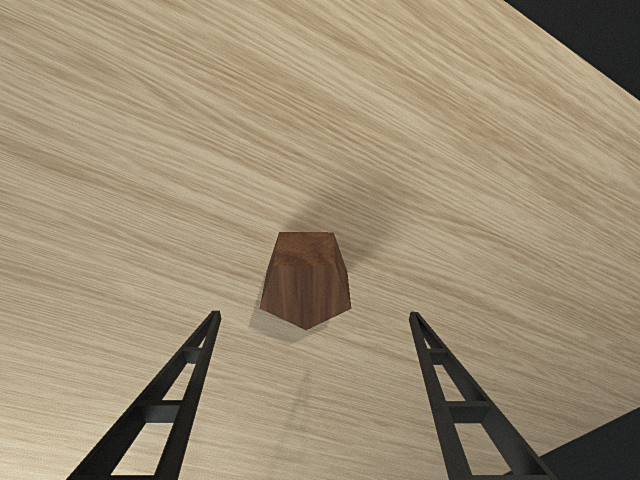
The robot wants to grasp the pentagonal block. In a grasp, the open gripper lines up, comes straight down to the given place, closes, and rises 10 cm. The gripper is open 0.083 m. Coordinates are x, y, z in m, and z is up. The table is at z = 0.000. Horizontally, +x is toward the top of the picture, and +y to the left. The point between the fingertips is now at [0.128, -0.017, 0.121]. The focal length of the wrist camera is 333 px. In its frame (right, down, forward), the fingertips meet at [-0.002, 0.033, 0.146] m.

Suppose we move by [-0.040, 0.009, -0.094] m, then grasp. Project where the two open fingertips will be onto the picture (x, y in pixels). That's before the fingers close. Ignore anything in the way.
[247, 253] and [360, 254]

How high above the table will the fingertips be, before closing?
0.027 m

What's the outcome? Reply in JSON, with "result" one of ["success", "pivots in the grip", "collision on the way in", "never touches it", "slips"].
{"result": "success"}

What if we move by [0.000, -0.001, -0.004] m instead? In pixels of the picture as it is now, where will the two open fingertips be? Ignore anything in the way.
[226, 307] and [410, 308]

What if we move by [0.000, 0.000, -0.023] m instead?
[231, 279] and [399, 280]

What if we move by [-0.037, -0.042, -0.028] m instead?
[316, 322] and [460, 322]

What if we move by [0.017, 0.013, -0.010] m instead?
[188, 269] and [380, 271]

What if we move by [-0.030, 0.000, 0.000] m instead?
[231, 356] and [399, 357]

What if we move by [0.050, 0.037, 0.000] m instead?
[91, 218] and [327, 220]
